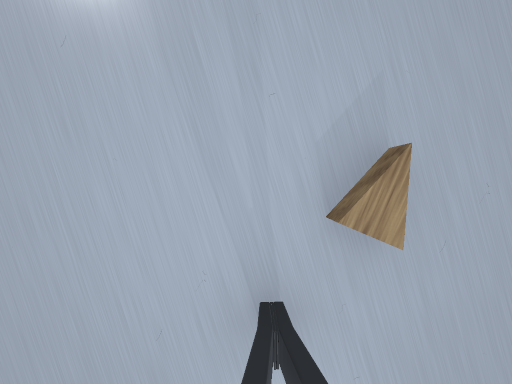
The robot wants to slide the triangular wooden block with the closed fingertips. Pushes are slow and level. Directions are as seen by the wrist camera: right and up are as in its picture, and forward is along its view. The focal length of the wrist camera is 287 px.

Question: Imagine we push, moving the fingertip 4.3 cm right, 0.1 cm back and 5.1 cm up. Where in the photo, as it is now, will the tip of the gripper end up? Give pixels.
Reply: (356, 220)

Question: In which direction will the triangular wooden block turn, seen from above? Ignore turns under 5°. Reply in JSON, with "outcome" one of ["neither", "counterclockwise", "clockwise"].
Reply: {"outcome": "neither"}

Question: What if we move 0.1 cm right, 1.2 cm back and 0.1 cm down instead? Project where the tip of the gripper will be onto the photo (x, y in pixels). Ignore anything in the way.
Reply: (276, 331)

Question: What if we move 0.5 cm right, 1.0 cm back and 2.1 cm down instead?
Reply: (282, 369)
